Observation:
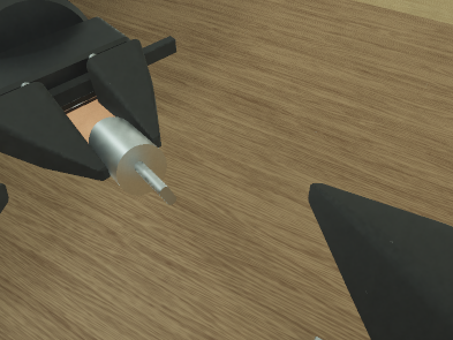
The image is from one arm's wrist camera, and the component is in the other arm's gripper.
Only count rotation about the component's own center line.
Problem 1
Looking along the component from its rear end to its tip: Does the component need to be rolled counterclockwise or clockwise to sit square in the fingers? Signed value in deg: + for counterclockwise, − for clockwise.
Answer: 16.1
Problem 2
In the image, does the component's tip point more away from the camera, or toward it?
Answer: toward
